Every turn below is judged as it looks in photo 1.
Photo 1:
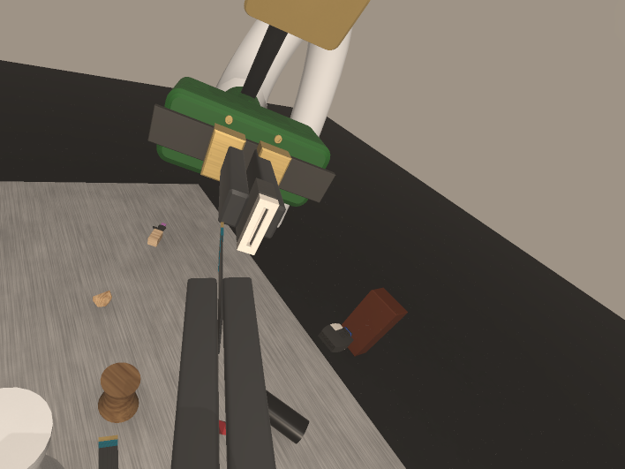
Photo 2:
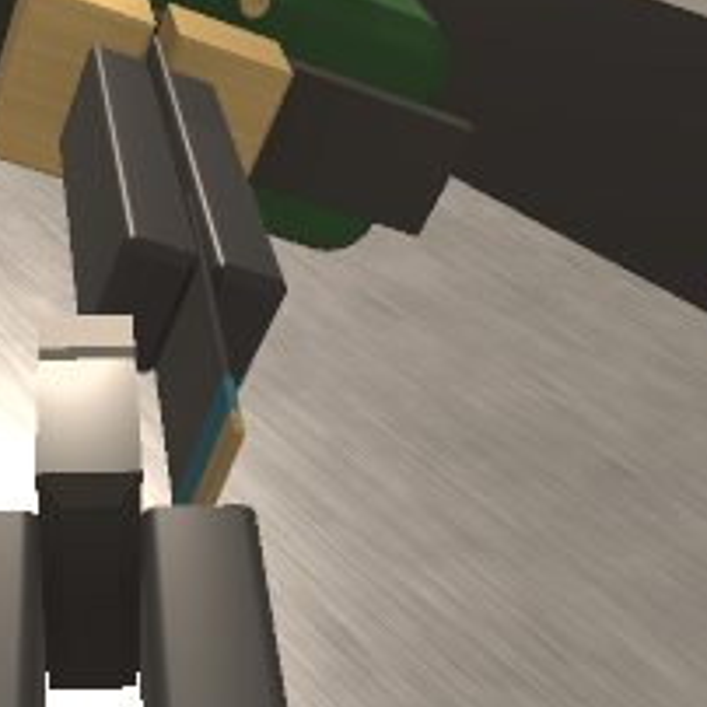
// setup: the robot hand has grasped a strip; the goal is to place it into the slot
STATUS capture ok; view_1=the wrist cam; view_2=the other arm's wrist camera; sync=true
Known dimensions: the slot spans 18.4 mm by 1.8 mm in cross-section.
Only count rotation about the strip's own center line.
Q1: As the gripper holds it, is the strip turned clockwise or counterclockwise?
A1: clockwise
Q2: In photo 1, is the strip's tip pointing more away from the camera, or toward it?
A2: away
